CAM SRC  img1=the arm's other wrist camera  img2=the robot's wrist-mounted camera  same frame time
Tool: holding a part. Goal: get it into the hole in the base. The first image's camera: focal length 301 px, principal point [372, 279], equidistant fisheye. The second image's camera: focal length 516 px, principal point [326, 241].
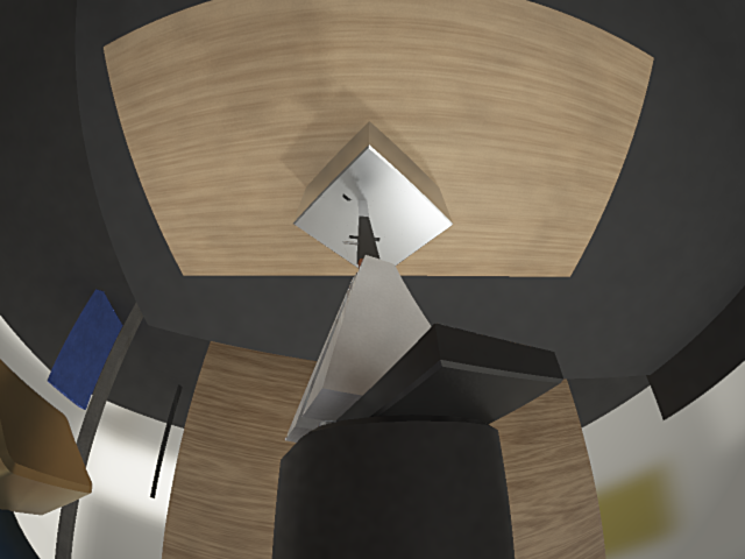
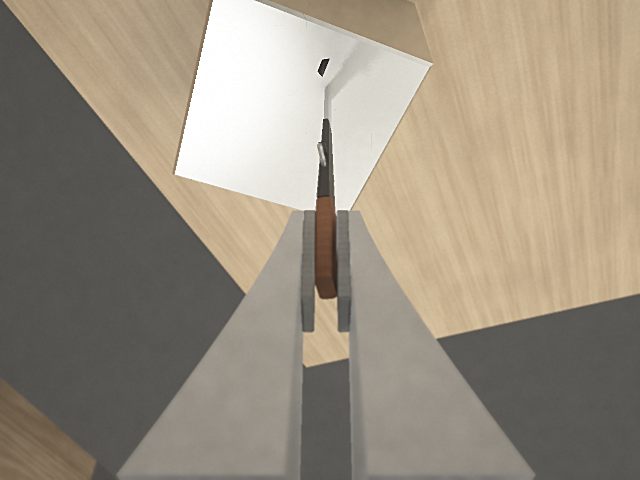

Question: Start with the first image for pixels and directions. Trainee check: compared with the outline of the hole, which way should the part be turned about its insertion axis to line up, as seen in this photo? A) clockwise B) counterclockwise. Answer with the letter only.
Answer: A
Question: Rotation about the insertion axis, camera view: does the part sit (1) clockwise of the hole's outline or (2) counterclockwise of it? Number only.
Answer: 2
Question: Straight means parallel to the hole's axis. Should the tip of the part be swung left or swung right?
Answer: It should be swung right.
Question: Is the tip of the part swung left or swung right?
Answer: It's swung left.
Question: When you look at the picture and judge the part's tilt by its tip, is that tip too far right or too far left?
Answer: The tip is too far left.
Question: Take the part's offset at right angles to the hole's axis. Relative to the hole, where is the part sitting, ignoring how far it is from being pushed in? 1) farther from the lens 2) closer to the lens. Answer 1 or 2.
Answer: 1
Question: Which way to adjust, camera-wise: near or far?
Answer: Near.
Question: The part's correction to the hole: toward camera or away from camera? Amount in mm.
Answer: Toward camera, 0.9 mm.
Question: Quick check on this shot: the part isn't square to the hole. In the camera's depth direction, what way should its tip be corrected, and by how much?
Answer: Away from the camera, 2°
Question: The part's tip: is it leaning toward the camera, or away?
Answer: toward
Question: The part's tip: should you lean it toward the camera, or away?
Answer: away
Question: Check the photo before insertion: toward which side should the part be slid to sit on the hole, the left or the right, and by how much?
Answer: The left, 7.7 mm
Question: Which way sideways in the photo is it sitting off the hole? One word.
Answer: right
